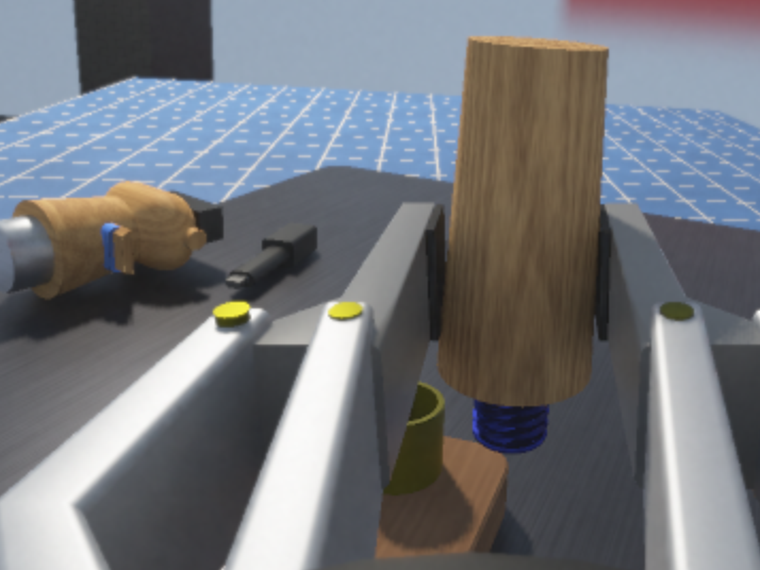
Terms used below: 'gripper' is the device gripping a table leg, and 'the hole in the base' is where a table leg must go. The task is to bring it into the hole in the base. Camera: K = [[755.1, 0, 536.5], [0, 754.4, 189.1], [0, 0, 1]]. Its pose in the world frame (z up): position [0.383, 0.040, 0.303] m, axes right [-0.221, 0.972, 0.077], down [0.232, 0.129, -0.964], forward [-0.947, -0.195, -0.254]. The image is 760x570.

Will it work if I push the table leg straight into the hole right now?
Not yet. Shift the table leg 23.7 mm left and 12.9 mm away from the camera. Then guide it straight in.

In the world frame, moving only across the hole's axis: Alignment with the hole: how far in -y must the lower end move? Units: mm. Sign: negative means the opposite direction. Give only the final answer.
26.5

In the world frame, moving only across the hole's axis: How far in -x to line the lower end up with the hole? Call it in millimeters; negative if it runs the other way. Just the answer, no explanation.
5.3

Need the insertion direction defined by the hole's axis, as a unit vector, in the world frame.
[0.00, 0.00, -1.00]

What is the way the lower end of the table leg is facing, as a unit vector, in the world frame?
[0.00, 0.00, -1.00]

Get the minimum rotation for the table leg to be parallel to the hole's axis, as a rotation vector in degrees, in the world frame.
[0, 0, 0]
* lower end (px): [509, 433]
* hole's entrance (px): [400, 401]
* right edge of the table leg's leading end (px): [543, 434]
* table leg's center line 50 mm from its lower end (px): [526, 204]
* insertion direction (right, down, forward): [-0.08, 0.96, 0.25]
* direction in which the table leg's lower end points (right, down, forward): [-0.07, 0.96, 0.25]
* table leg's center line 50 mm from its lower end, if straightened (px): [527, 204]
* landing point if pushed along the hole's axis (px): [509, 437]
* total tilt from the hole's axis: 0°
